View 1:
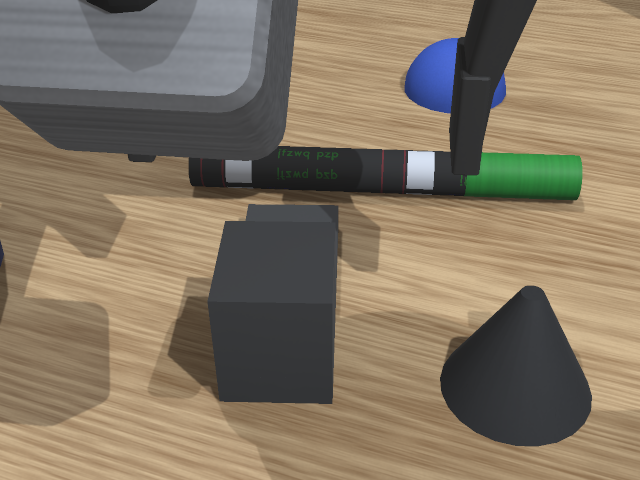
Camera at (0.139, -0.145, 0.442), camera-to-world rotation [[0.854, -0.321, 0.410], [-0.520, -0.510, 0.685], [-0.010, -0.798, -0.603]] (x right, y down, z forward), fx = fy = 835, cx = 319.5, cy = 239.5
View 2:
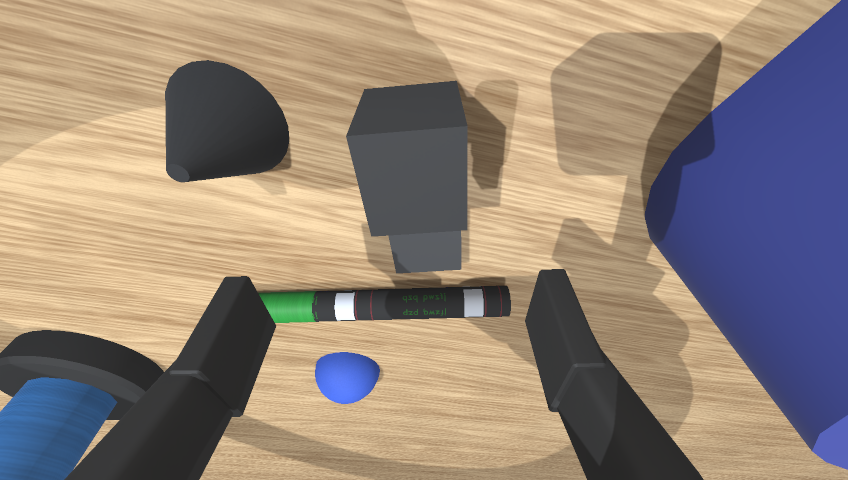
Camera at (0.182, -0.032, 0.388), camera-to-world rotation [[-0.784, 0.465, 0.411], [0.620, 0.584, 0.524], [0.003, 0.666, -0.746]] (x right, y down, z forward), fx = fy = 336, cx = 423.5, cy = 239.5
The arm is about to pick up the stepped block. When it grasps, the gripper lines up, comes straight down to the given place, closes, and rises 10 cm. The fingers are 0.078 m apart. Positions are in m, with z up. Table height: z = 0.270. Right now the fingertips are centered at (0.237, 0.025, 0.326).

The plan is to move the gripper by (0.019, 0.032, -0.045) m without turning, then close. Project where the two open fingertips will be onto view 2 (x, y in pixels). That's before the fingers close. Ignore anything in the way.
(335, 274) and (502, 270)

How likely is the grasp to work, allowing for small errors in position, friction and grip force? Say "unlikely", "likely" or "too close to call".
unlikely

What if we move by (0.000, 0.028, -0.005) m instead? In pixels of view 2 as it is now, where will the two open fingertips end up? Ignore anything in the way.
(339, 330) and (564, 326)

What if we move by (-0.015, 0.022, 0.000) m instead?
(353, 318) and (607, 313)

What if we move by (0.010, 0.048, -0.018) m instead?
(363, 332) and (549, 328)

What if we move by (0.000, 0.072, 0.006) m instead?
(418, 404) and (618, 401)

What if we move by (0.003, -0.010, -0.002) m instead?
(229, 284) and (503, 278)

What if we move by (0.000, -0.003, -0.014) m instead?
(272, 263) and (516, 258)

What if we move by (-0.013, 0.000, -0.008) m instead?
(299, 263) and (564, 257)
